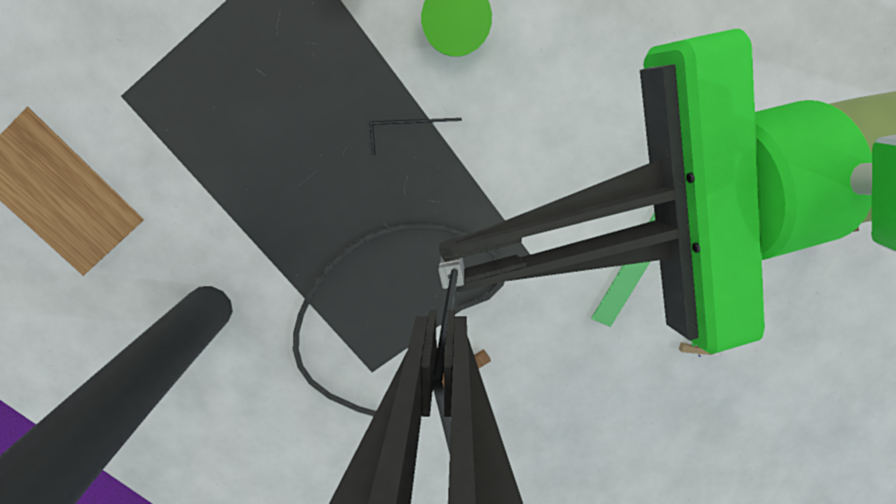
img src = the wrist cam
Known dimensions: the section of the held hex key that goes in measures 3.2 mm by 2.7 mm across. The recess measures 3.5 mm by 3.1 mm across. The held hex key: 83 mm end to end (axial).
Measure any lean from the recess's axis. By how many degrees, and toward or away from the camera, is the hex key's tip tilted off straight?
2 degrees, toward the camera.
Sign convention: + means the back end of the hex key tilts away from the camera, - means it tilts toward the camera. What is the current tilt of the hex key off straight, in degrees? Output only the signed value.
+2
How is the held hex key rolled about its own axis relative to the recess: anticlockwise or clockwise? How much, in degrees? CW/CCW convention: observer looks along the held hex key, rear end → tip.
Unclear from this view: probably between 24 deg clockwise and 12 deg anticlockwise. A closer look or another angle would help.
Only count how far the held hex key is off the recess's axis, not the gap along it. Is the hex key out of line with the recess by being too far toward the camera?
Yes
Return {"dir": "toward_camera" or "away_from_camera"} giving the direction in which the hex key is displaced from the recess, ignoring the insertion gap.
{"dir": "toward_camera"}
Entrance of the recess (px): (451, 276)
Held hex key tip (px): (454, 271)
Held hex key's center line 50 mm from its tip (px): (445, 328)
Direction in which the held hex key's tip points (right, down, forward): [0.07, -0.34, 0.94]
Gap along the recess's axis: 12.3 mm
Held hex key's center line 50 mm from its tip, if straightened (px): (449, 322)
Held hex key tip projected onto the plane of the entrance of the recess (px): (455, 261)
